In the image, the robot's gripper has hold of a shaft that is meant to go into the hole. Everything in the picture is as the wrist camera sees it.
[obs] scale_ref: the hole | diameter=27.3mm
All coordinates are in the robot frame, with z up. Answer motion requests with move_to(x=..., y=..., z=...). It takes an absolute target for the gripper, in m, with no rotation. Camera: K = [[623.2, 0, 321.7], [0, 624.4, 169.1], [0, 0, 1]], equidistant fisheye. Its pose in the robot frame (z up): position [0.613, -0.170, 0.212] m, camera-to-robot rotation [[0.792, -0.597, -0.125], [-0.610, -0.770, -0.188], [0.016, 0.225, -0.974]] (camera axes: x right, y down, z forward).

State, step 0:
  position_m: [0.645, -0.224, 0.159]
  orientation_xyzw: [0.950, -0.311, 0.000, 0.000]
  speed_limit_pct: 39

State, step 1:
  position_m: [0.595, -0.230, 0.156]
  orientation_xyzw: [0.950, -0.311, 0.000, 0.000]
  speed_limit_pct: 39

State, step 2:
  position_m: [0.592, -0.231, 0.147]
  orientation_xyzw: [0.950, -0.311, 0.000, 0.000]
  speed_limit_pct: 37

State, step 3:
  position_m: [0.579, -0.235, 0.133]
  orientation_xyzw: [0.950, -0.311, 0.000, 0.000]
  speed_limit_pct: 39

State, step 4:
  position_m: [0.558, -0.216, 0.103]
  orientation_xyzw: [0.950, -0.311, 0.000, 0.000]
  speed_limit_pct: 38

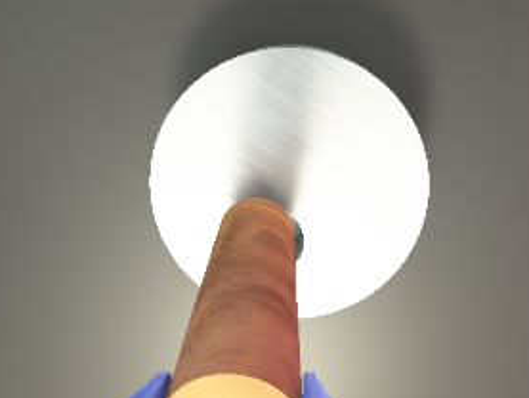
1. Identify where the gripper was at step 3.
[0.579, -0.235, 0.133]
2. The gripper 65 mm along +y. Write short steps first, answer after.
Now at [0.558, -0.216, 0.103]
Move by [0.000, 0.065, 0.000]
x: 0.558 + 0.000 = 0.558
y: -0.216 + 0.065 = -0.151
z: 0.103 + 0.000 = 0.103
Answer: move_to(x=0.558, y=-0.151, z=0.103)
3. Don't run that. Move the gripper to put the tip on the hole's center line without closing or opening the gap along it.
move_to(x=0.557, y=-0.223, z=0.103)
